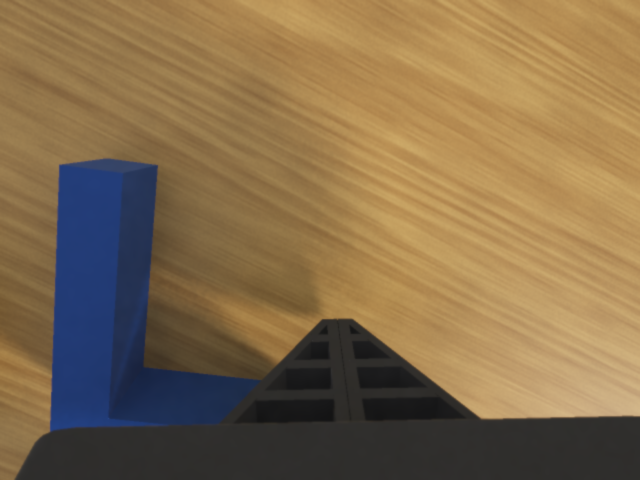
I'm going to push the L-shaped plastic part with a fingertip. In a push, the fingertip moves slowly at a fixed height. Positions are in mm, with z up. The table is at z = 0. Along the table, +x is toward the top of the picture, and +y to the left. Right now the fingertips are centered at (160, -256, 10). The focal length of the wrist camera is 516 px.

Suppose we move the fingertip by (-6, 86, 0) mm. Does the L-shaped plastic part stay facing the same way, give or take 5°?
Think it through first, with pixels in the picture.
The push goes from (336, 333) to (63, 354).
In the picture, it goes mostly left.
The center of mass is at (149, 353). Projected to the push's height, it's at (154, 345).
The push's line passes through the center of mass.
Pushing left, through the center of mass, slides it with almost no turn.
Answer: Yes
